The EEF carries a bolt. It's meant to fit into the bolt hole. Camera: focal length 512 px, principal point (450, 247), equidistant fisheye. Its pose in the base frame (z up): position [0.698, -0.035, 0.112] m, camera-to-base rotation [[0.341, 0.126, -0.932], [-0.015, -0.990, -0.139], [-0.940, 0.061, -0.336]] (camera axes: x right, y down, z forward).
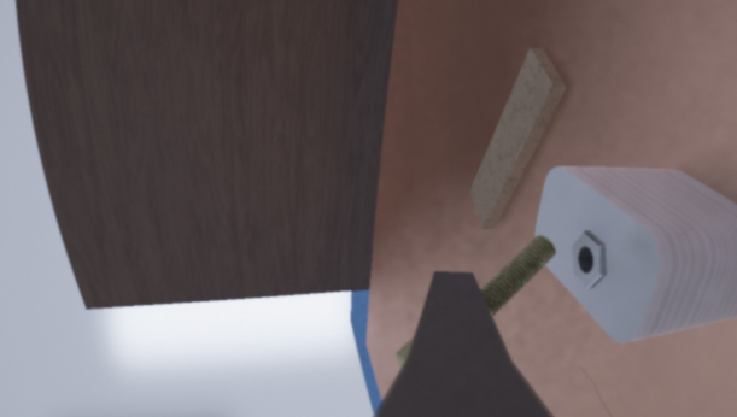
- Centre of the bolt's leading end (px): (546, 245)
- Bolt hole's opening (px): (585, 259)
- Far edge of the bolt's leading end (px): (539, 246)
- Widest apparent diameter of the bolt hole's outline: 28 px
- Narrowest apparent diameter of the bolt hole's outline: 15 px
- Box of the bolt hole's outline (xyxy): [578, 246, 593, 273]
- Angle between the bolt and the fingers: 58°
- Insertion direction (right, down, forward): [0.94, -0.06, 0.34]
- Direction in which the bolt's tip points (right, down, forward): [0.70, -0.61, 0.37]
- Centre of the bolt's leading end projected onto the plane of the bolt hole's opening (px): (588, 242)
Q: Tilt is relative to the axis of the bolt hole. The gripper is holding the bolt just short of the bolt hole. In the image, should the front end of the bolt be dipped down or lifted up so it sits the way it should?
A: down
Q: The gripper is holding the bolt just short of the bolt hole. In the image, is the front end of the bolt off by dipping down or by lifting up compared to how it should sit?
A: up
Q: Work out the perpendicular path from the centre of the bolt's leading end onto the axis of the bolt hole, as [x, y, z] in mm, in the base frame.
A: [-0.9, -4.2, 0.0]
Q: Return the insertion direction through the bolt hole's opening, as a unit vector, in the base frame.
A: [0.00, 0.00, -1.00]
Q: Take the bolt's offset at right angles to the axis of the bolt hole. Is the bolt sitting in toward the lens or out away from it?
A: in
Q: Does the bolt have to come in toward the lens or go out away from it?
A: out
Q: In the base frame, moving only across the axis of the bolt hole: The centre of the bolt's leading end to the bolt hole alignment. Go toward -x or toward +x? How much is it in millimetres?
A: -x, 0.9 mm
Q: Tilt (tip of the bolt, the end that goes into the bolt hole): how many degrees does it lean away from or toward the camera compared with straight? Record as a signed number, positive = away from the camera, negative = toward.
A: 6°
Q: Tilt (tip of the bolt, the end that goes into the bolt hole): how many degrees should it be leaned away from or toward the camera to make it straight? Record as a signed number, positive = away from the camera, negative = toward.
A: -6°
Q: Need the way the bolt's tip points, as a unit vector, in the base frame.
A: [-0.18, 0.54, -0.82]
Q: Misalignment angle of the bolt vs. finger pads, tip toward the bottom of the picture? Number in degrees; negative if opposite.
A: -30
